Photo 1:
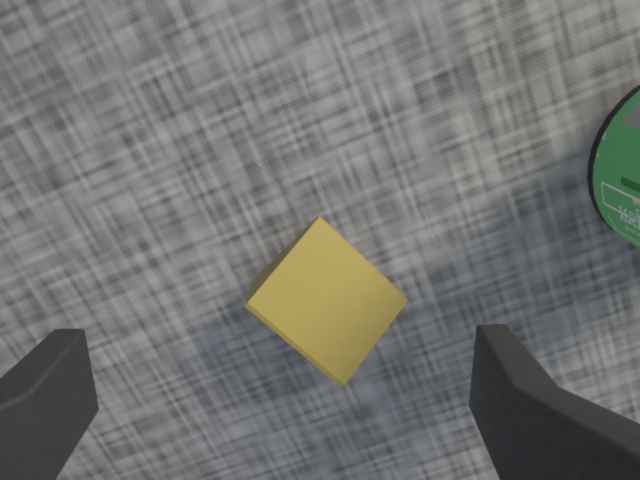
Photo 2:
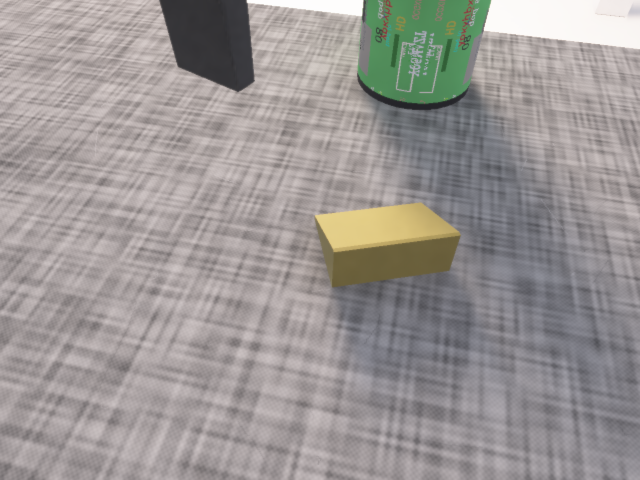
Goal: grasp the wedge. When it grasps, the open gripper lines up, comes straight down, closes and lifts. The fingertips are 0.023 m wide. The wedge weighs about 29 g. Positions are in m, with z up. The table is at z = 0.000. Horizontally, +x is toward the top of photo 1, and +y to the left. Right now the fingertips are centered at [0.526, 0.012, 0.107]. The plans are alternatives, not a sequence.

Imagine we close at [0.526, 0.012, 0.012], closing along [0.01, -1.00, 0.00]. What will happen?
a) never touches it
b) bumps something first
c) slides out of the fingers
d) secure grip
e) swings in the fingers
c

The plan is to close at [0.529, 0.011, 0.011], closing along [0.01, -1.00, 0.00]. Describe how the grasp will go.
It slips out of the fingers as they lift.
